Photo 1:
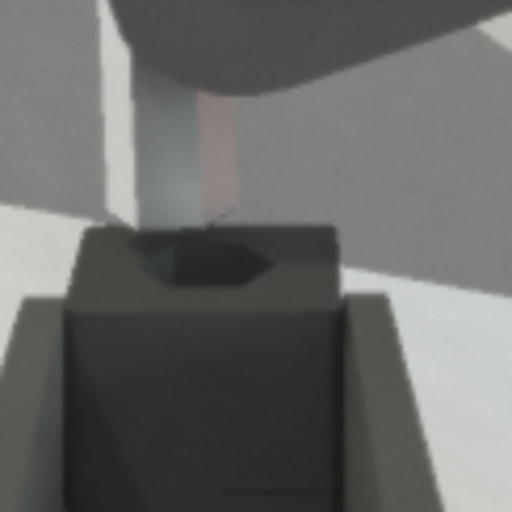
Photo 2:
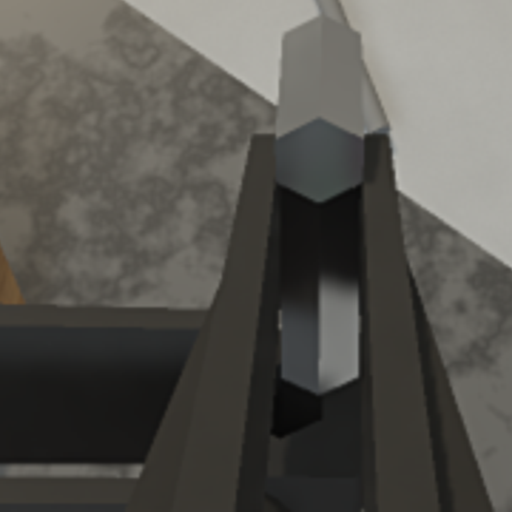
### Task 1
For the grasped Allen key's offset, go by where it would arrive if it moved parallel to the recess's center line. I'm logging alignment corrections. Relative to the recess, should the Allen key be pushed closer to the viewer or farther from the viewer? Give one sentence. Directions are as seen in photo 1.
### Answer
It should be pushed closer to the viewer.
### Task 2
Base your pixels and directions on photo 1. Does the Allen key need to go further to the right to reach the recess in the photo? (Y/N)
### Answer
Y
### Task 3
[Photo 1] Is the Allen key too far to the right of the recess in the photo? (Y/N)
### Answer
N
